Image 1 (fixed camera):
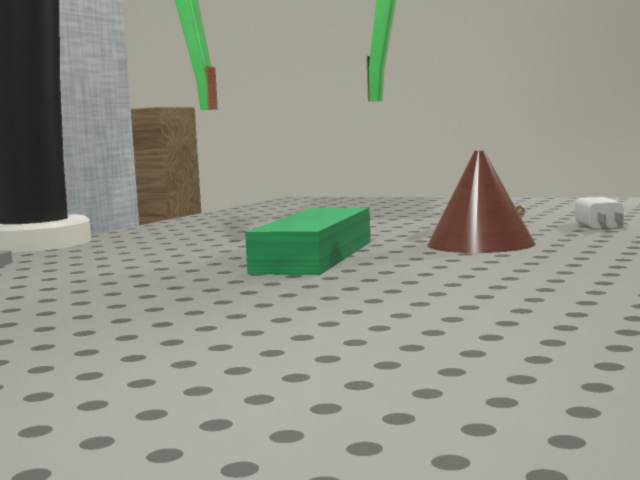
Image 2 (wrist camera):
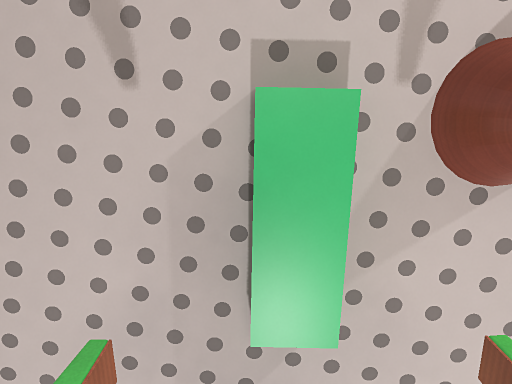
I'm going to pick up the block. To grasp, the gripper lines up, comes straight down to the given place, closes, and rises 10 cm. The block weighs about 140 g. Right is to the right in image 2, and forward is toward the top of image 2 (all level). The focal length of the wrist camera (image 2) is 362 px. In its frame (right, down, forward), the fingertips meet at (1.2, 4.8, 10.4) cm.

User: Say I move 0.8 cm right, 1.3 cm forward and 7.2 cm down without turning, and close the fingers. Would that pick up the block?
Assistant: No

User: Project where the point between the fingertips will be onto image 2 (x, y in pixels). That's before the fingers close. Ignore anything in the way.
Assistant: (298, 229)

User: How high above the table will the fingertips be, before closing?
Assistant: 2.8 cm

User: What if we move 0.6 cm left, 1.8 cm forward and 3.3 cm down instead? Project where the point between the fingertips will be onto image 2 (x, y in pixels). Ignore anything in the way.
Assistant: (272, 253)

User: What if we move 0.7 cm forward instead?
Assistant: (297, 337)

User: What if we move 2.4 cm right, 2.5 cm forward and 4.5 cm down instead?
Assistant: (349, 225)

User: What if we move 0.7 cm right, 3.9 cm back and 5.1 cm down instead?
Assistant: (297, 354)
